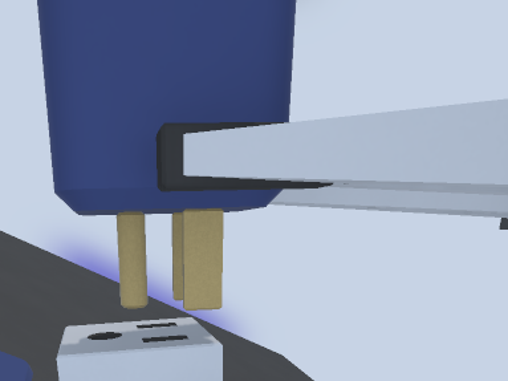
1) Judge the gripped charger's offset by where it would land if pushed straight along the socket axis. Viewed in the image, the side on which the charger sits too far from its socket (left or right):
Right
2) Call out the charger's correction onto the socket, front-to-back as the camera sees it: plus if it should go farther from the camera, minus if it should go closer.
+7 mm
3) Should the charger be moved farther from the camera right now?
Yes
